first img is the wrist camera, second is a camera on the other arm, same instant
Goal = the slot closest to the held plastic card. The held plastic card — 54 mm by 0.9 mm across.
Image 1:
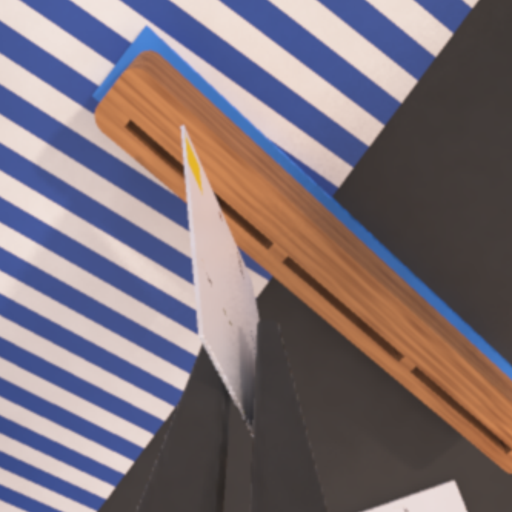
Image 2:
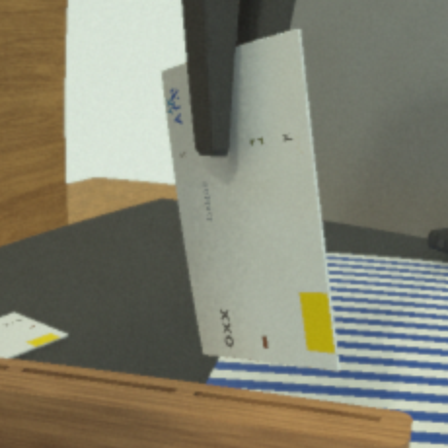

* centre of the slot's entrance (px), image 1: (202, 188)
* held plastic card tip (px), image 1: (219, 210)
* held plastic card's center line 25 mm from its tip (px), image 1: (226, 259)
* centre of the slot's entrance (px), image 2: (284, 405)
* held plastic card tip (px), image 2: (265, 361)
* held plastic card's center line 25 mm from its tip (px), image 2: (252, 274)
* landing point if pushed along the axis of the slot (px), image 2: (265, 406)
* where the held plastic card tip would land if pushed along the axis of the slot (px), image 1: (220, 195)
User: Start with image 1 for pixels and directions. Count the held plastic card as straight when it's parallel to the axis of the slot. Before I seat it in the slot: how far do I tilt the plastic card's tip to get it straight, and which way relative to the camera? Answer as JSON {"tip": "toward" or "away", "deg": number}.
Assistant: {"tip": "away", "deg": 10}
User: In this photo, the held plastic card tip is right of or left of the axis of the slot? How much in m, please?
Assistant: 0.006 m right
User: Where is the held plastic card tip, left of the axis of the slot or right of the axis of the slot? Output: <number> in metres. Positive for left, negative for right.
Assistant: -0.006
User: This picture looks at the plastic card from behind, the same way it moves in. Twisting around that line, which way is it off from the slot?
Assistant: Clockwise.
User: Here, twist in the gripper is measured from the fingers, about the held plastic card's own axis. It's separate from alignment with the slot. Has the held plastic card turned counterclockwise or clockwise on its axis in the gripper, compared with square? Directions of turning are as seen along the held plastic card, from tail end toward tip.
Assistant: counterclockwise
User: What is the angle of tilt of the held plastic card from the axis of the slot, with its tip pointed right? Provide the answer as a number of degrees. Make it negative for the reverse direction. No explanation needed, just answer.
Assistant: -7
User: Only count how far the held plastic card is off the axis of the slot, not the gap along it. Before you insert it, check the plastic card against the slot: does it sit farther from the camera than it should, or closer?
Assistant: Farther
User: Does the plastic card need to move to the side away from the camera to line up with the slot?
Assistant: No
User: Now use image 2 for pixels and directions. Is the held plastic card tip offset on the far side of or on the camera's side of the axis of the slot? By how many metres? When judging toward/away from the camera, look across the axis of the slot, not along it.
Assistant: 0.000 m
